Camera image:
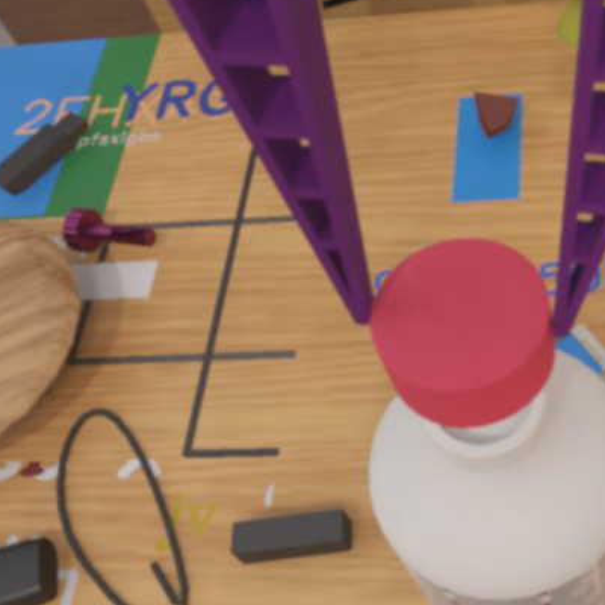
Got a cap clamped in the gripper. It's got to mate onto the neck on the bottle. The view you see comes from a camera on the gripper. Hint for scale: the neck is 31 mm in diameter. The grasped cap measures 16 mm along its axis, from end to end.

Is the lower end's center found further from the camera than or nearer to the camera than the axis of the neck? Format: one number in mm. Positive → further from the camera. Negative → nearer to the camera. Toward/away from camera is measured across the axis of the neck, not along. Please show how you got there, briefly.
Lower end at (471, 352), neck at (482, 398)
Gap along the axis ≈ 34.5 mm
Pushed straight on, it lands at (493, 424)
Its miss has a component of 28.3 px nearer to the camera
Scale that way ≈ 3.64 px/mm
Offset = 28.3 / 3.64 = 7.8 mm
Answer: -7.8

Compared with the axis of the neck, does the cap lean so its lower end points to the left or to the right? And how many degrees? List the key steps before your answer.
Lower end at (471, 352)
10 mm back along its center line: (463, 327)
If it were straight, that would be at (464, 327)
The difference has a component of 0.1 px to the left
At about 4.98 px/mm, that's 0.1 / 4.98 = 0.0 mm
Its back end leans asin(0.0 / 10) = 0° that way
Answer: 0°

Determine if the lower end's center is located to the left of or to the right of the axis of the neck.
Right
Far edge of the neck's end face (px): (467, 348)
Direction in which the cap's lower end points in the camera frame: [0.13, 0.51, 0.85]
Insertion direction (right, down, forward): [0.13, 0.51, 0.85]
